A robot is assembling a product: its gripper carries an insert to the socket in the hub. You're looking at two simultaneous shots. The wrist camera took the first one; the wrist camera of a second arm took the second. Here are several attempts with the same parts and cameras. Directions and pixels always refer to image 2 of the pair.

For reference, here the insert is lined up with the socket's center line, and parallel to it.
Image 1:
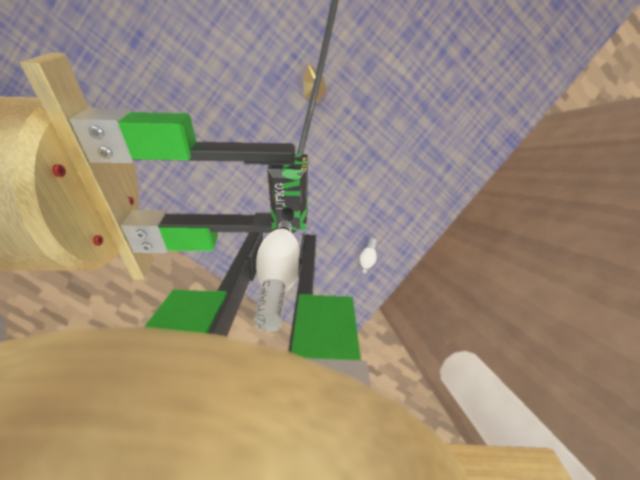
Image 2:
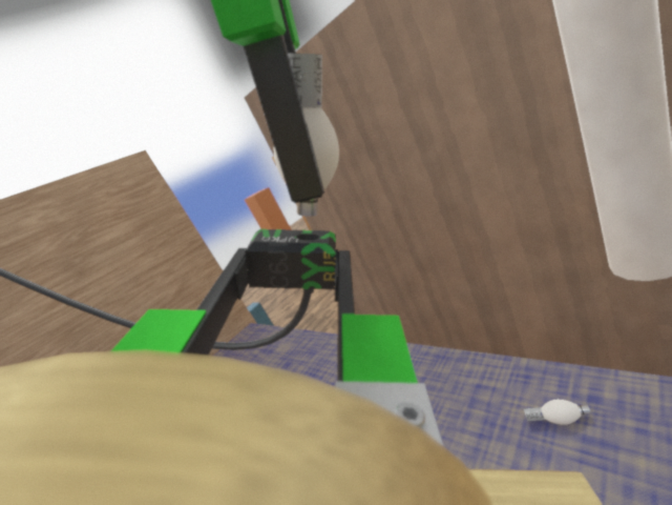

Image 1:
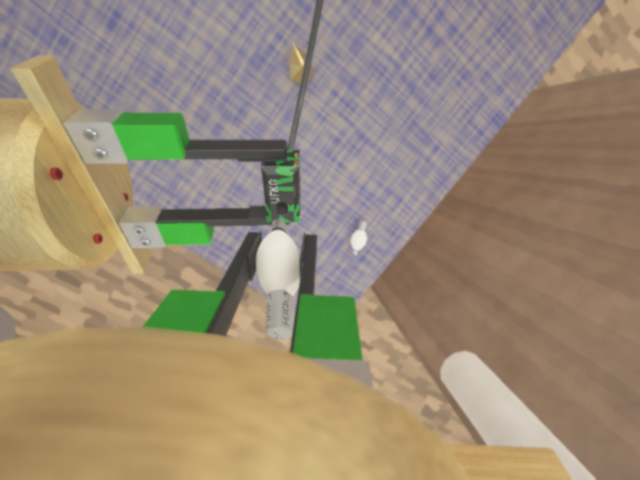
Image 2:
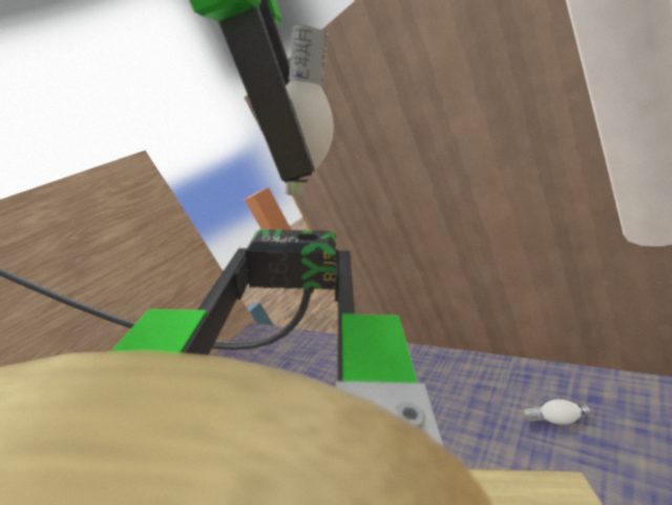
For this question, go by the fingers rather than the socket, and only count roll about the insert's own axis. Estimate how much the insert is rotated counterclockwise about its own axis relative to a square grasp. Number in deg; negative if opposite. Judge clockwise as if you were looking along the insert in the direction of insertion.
24.9
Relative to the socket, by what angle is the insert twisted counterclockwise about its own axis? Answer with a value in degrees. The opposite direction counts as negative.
25.5
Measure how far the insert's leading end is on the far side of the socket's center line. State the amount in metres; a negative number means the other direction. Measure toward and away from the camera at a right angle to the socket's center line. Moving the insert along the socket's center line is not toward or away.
0.0008

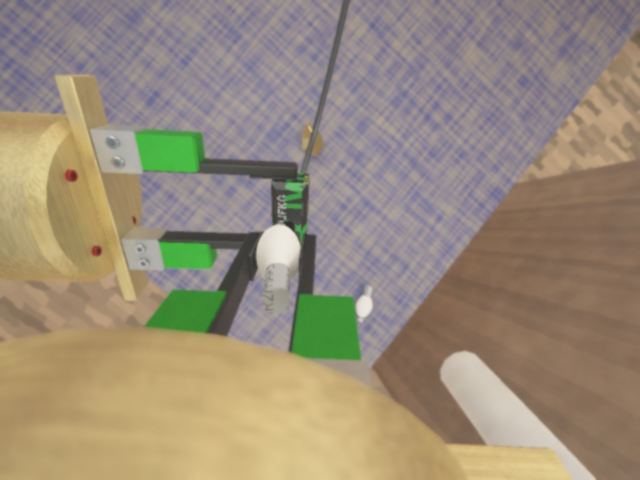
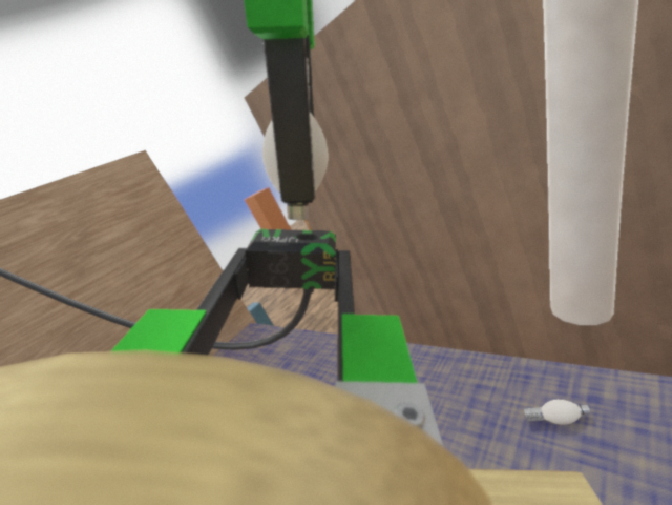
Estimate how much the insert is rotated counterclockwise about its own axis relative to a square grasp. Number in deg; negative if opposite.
0.1
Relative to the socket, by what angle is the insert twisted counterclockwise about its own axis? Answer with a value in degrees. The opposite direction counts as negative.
1.1
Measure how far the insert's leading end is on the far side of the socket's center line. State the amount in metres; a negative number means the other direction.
-0.0022

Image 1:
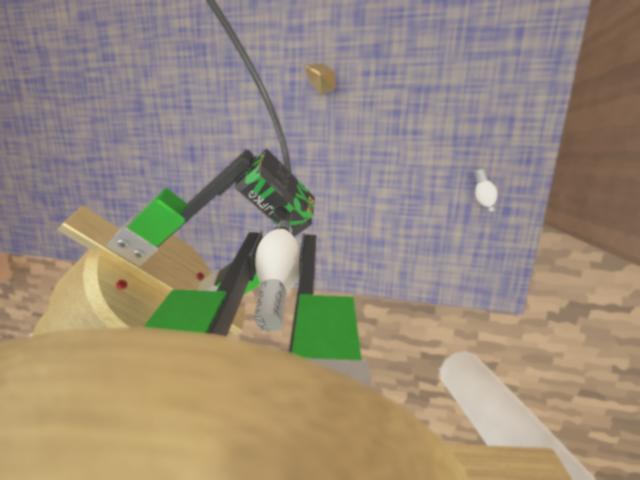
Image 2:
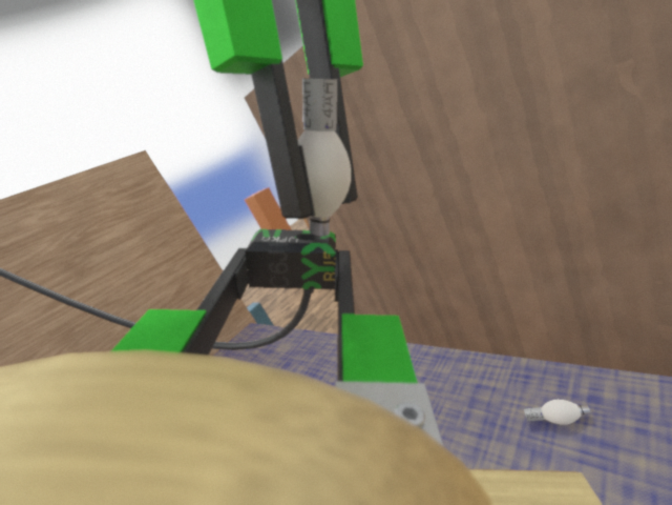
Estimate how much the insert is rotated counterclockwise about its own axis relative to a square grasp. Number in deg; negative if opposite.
15.1
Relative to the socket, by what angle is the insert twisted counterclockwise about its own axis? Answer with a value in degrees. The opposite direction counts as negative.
-26.4
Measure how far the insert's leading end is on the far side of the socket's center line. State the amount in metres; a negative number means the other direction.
-0.0027

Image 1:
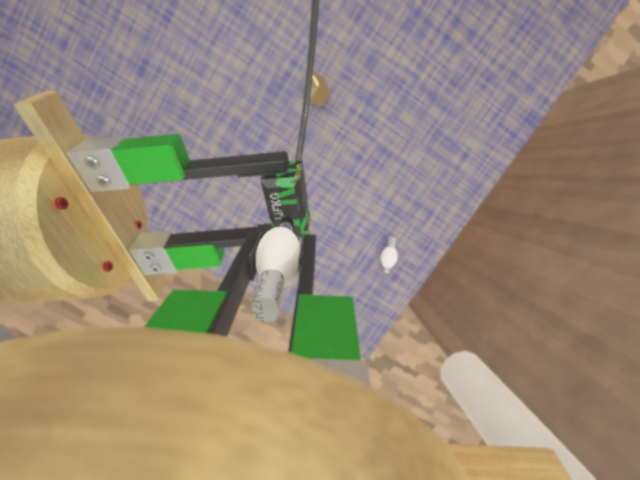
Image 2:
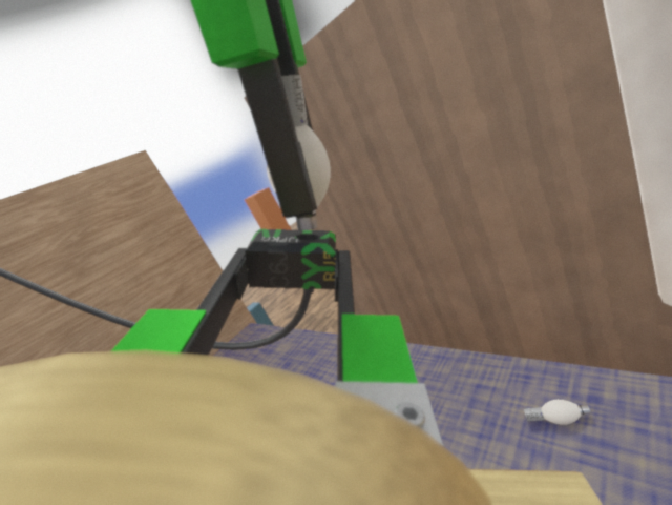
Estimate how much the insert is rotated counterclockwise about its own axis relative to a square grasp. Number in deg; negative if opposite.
3.4
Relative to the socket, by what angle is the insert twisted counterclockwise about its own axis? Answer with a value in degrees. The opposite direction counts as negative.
-3.5
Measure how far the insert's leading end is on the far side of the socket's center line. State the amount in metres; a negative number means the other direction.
0.0000

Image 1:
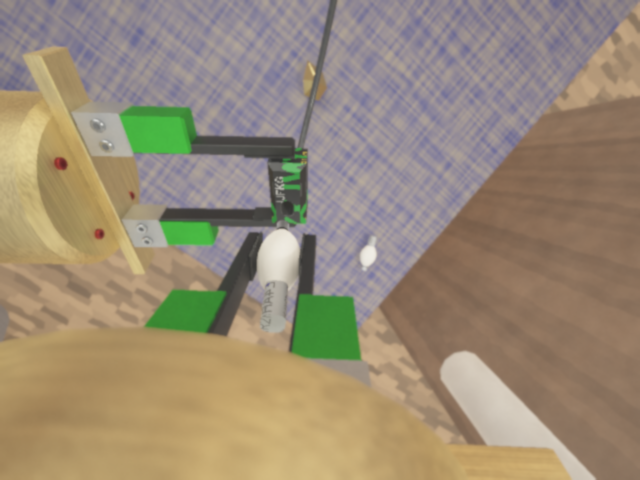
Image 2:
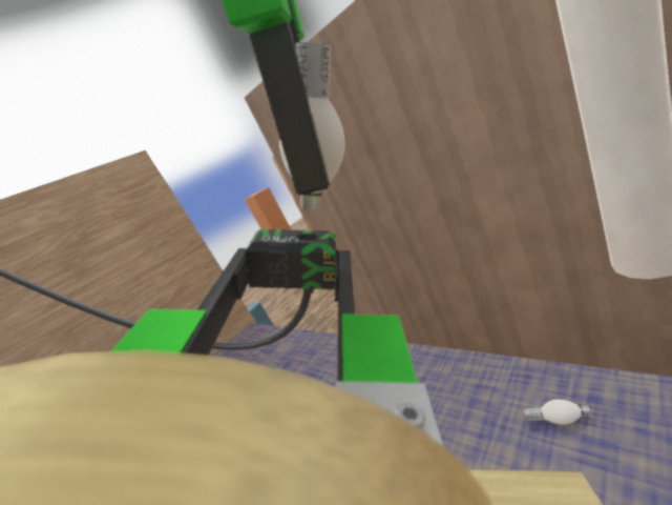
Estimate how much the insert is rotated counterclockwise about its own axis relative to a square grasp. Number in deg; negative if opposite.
-9.6
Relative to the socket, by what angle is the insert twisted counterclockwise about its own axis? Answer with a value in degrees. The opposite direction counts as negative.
-9.5
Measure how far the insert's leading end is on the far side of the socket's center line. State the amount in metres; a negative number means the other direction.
-0.0010
